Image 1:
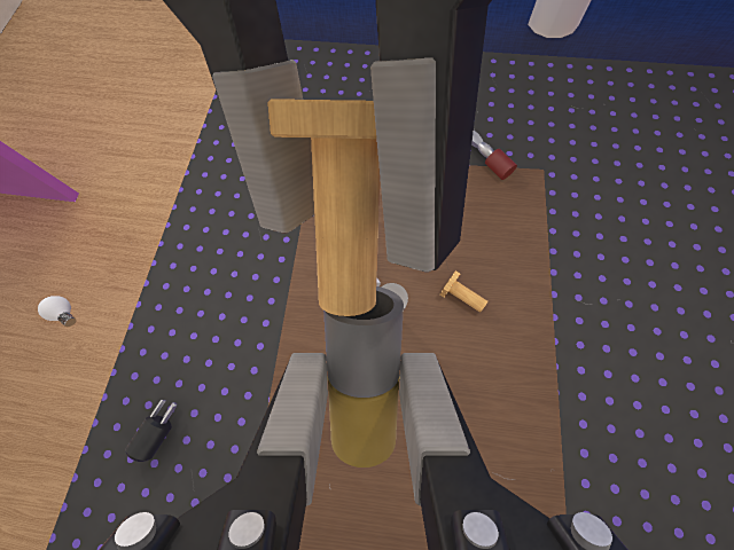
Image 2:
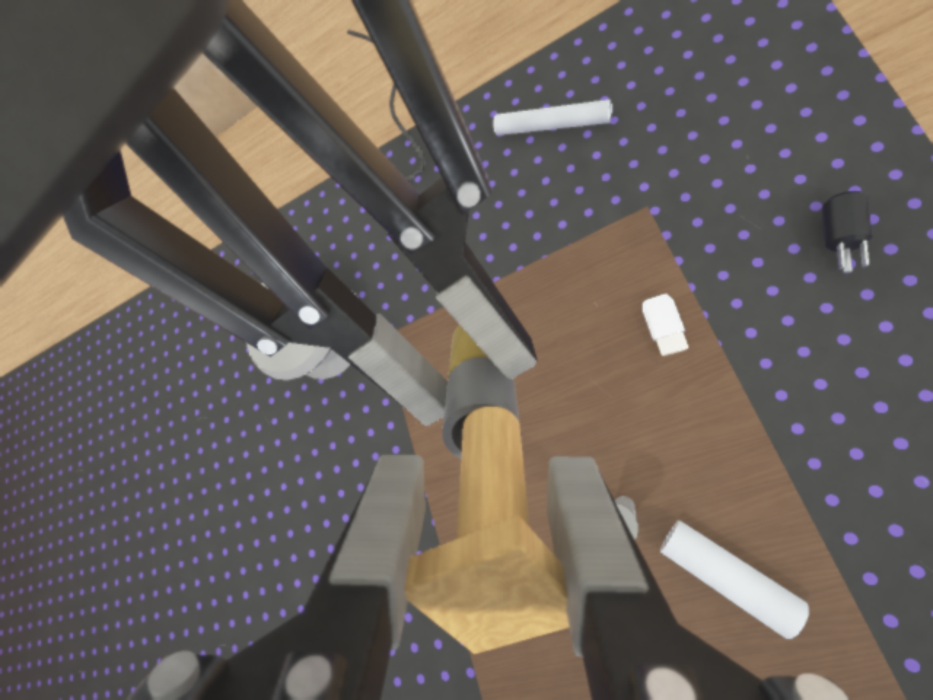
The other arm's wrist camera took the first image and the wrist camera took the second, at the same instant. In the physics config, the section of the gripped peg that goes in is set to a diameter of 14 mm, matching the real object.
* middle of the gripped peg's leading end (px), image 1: (347, 300)
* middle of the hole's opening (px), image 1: (363, 303)
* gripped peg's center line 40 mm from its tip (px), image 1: (346, 122)
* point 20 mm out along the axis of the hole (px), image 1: (363, 226)
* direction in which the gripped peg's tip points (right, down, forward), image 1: [-0.02, 0.90, 0.43]
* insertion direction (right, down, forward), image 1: [0.00, 0.90, 0.43]
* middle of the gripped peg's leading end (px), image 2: (491, 428)
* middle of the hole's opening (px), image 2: (481, 435)
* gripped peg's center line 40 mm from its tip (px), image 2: (494, 585)
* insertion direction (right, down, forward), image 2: [0.03, -0.52, 0.86]
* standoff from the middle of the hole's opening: 1.4 mm
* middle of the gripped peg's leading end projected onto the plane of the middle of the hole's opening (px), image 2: (491, 425)
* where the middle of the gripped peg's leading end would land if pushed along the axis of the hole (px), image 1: (347, 305)
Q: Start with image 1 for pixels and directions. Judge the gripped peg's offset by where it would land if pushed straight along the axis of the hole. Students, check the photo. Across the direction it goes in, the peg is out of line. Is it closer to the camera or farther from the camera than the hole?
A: Closer
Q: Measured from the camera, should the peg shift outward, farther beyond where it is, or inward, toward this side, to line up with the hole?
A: Outward
